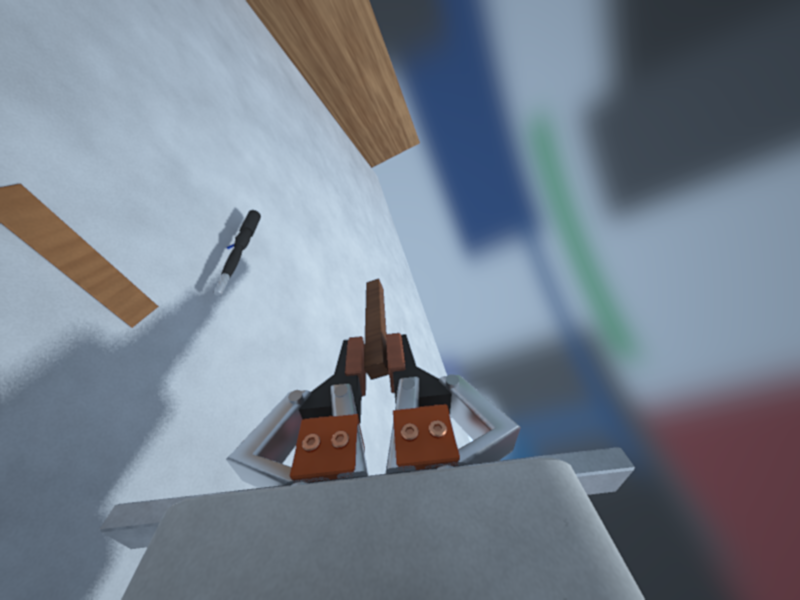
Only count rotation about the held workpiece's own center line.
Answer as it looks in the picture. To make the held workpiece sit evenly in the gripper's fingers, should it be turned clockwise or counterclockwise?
Clockwise
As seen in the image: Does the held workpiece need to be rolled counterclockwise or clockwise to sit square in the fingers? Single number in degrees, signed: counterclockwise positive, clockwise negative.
-16
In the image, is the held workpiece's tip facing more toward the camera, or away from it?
Away
